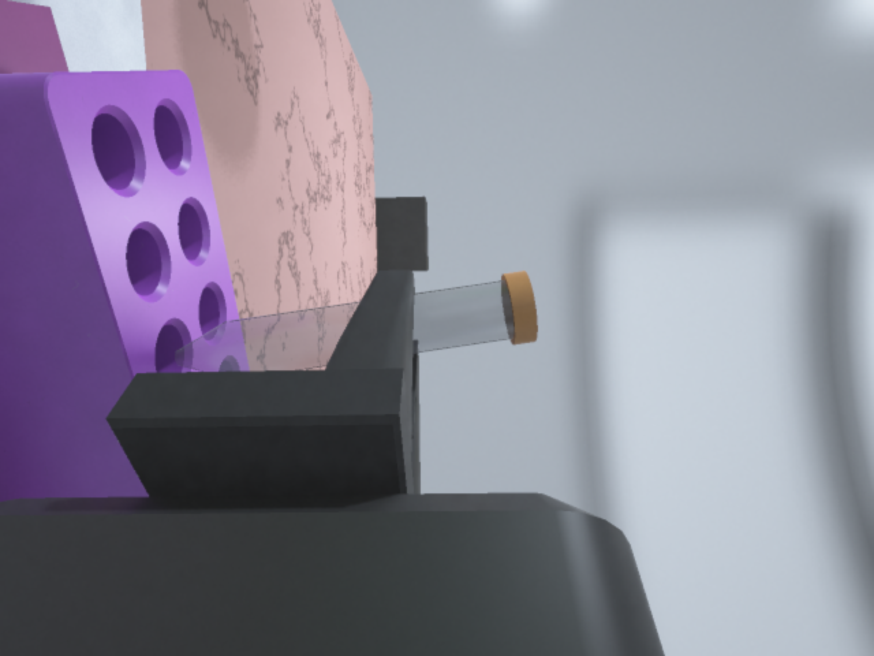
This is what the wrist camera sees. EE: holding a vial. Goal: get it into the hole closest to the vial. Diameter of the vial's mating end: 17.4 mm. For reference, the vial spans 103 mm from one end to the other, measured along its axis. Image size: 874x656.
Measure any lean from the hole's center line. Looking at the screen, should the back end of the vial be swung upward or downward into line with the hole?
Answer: downward

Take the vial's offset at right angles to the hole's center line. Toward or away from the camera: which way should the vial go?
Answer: Away from the camera

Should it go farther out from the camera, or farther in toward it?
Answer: Farther out from the camera, 1.2 mm.

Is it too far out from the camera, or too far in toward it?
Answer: Too far in toward the camera, 1.2 mm.

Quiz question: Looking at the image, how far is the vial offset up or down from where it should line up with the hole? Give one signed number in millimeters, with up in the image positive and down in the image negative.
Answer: -0.9 mm
